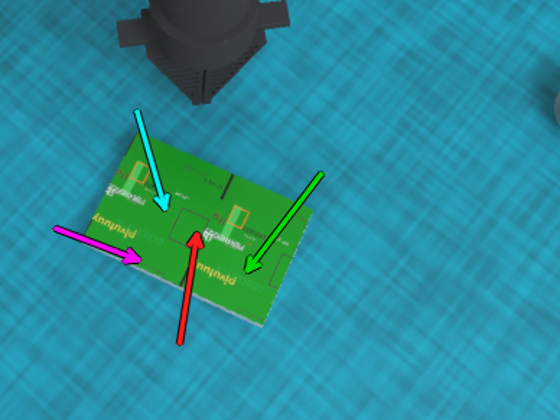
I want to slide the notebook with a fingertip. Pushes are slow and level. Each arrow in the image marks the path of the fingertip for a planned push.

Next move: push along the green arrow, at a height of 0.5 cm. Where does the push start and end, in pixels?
From (321, 174) to (247, 270)

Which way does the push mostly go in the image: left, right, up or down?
down

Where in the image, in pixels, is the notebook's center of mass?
(197, 226)

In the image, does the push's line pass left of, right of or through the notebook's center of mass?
Right of it

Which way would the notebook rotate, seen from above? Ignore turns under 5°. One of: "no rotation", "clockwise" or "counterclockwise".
clockwise
